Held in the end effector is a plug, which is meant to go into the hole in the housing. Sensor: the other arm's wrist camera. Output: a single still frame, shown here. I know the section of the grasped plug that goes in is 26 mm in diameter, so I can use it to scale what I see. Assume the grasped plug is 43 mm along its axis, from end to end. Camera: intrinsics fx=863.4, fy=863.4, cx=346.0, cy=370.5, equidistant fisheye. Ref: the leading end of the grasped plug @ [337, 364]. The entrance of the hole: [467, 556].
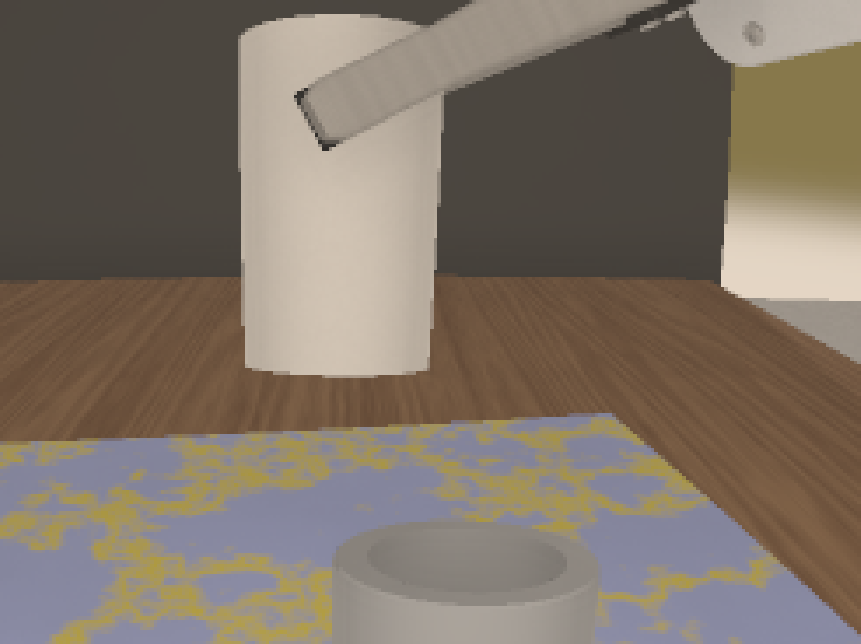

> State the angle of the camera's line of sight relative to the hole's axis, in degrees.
71°
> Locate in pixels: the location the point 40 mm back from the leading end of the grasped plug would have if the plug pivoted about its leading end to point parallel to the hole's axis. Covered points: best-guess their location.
[342, 66]
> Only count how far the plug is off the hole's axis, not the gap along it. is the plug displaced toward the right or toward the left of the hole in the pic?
toward the left
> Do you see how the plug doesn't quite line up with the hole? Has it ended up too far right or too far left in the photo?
It's ended up too far left.
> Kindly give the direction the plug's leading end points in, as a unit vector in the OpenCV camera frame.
[-0.02, 0.99, 0.11]
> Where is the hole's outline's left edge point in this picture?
[367, 553]
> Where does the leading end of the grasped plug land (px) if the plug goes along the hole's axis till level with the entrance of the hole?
[334, 543]
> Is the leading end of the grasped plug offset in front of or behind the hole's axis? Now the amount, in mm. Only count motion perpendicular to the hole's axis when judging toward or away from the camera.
behind, 4 mm
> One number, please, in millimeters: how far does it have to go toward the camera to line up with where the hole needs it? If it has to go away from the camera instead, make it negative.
+4 mm
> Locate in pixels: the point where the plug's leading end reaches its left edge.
[247, 362]
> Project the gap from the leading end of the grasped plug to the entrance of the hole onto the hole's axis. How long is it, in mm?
25 mm
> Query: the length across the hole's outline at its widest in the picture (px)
199 px
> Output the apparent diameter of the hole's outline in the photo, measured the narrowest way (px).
64 px
